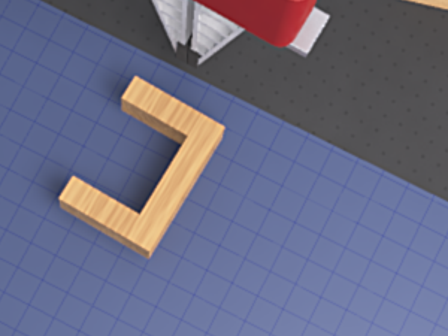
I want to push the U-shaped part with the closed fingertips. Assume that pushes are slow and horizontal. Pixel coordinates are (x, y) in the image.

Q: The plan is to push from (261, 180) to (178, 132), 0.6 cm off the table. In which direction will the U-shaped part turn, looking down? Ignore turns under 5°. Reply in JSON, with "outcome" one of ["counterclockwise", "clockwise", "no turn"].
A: {"outcome": "counterclockwise"}
